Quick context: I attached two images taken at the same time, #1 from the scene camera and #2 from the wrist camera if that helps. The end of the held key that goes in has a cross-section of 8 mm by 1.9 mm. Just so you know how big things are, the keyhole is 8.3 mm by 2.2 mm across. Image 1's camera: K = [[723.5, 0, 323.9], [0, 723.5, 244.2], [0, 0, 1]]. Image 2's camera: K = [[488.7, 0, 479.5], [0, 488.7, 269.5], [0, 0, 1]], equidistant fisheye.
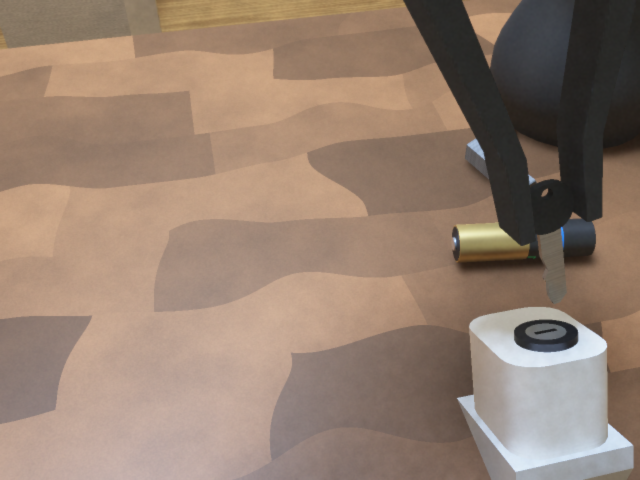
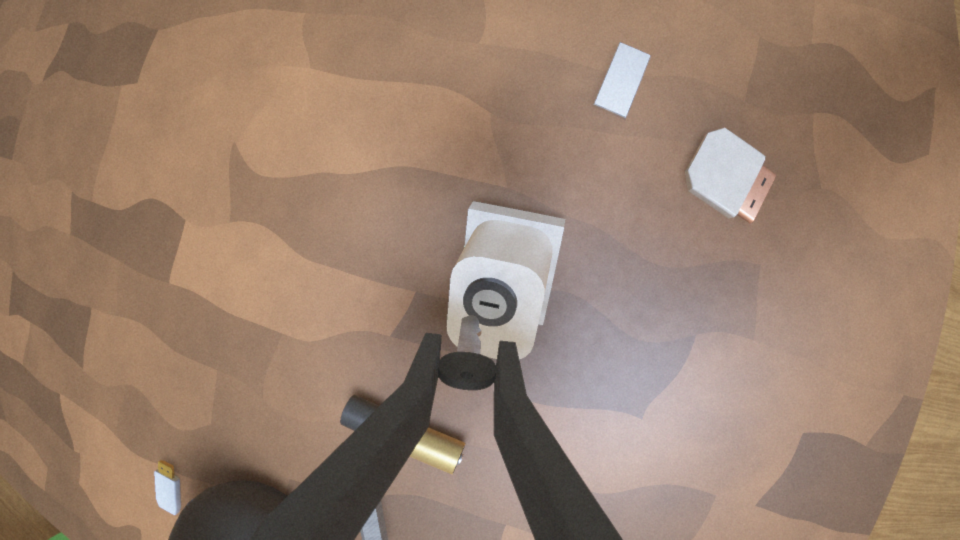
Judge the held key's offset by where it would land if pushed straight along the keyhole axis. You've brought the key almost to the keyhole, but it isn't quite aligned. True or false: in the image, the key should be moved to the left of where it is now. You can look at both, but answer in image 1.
True

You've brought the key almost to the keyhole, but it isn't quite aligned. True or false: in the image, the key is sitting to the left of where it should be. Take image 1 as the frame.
False

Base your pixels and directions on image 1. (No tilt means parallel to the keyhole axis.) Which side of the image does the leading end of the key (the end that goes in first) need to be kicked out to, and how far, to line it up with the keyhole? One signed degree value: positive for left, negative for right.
3°

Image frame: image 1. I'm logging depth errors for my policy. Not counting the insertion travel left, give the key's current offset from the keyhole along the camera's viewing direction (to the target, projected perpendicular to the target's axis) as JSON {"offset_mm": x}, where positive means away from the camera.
{"offset_mm": 2.3}

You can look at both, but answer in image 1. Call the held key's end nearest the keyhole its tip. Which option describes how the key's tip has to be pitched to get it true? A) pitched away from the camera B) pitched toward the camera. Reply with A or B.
B
